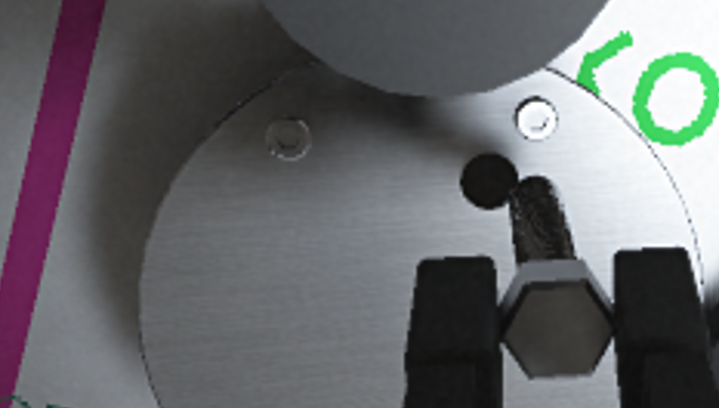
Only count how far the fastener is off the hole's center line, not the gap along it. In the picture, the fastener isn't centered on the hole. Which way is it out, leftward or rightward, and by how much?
Rightward, 5.3 mm
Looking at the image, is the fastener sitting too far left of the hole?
No
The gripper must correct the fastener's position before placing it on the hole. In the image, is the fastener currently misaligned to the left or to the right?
To the right
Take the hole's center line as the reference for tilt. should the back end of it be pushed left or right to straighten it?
right
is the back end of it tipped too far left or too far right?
left
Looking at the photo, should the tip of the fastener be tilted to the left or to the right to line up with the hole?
To the left.
